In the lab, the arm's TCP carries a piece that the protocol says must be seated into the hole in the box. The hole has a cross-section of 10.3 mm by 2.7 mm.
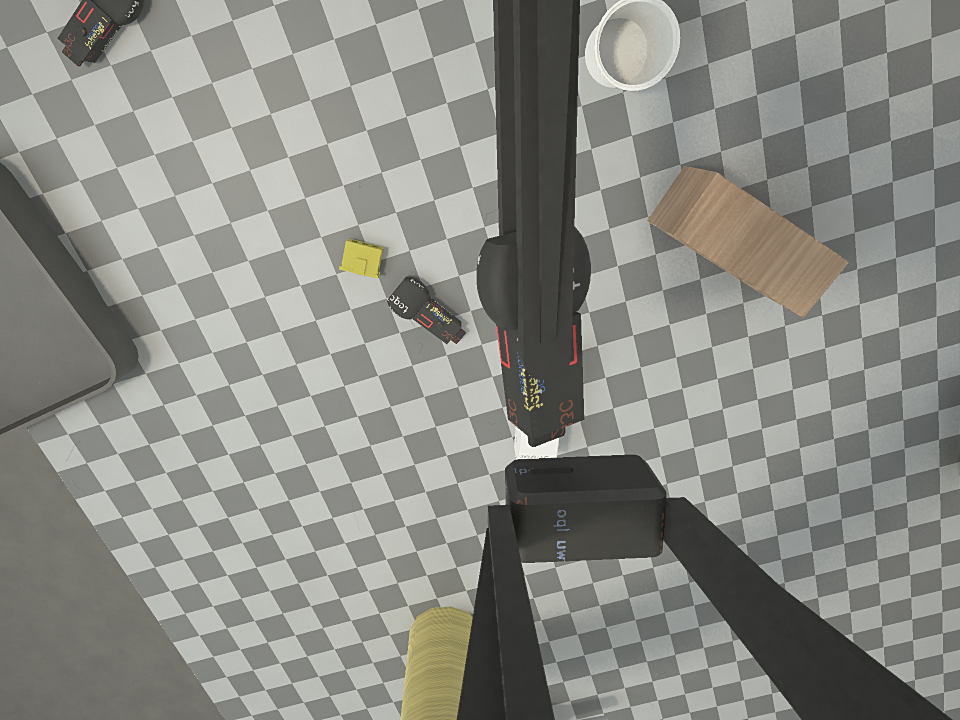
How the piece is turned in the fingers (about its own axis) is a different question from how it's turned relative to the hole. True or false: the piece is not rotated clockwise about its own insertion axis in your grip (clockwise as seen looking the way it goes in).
True
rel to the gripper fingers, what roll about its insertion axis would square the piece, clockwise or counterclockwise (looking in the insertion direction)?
clockwise
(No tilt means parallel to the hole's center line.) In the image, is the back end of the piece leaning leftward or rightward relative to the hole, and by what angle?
Leftward, 4°
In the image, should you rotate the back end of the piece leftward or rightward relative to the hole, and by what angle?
Rightward, 4°
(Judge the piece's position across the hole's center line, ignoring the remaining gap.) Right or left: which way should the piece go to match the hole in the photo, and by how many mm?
Right, 1.0 mm
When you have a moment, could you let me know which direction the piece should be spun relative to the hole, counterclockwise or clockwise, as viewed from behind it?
Clockwise
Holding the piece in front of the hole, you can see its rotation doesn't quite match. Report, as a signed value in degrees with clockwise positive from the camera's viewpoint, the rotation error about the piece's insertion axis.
-24 degrees
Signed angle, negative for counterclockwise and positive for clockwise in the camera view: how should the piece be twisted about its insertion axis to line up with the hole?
24°
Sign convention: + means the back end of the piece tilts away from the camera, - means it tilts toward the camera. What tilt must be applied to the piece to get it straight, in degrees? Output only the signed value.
+8
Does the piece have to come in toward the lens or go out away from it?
in
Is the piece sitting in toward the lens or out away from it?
out
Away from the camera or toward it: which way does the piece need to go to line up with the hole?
toward
